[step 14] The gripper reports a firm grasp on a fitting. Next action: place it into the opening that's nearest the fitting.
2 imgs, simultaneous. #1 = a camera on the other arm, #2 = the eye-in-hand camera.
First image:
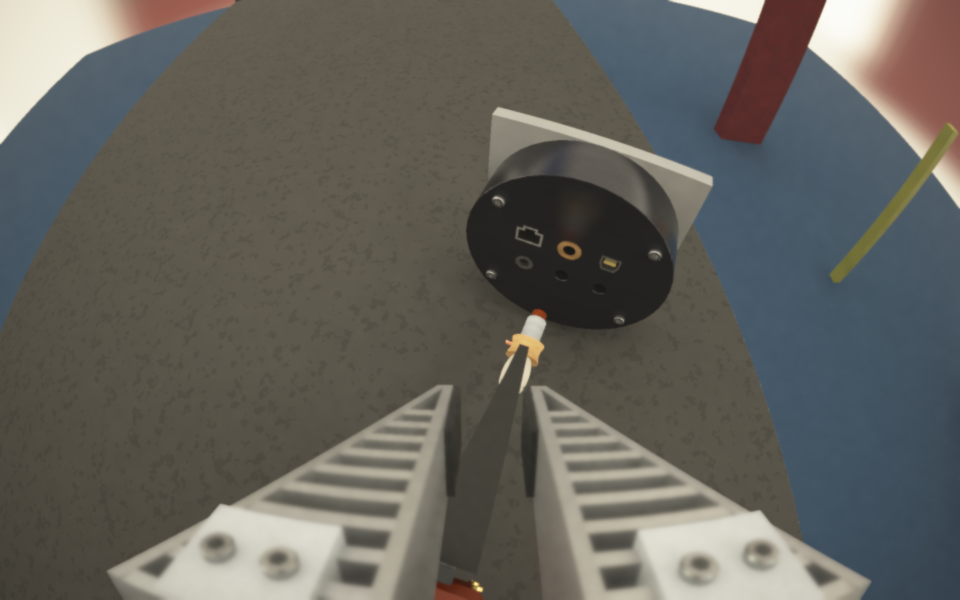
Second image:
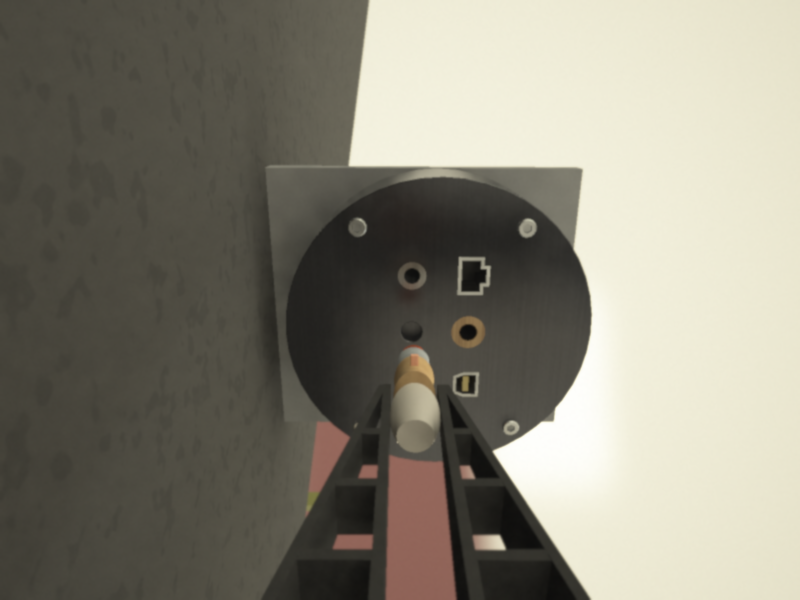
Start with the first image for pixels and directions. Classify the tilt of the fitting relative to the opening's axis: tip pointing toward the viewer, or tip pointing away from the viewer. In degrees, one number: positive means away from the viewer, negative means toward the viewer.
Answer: -1
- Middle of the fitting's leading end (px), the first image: (539, 313)
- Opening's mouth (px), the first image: (561, 275)
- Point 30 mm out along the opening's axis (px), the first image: (545, 317)
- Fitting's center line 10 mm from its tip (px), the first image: (533, 328)
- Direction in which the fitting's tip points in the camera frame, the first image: [0.38, -0.76, 0.53]
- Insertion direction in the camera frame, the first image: [0.38, -0.75, 0.54]
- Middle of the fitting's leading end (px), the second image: (413, 355)
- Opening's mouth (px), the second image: (411, 332)
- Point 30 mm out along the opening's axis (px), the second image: (413, 367)
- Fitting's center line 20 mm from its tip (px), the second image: (414, 383)
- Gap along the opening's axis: 28.7 mm
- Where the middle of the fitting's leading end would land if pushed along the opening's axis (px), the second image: (411, 323)
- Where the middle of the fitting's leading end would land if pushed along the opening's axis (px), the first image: (555, 273)
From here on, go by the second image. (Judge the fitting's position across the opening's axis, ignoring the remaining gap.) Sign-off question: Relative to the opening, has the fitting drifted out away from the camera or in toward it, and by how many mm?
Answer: In toward the camera, 3.7 mm
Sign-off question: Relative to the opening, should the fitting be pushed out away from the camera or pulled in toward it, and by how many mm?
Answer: Out away from the camera, 3.7 mm
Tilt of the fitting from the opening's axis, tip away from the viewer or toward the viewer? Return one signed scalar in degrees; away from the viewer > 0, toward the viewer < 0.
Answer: 0
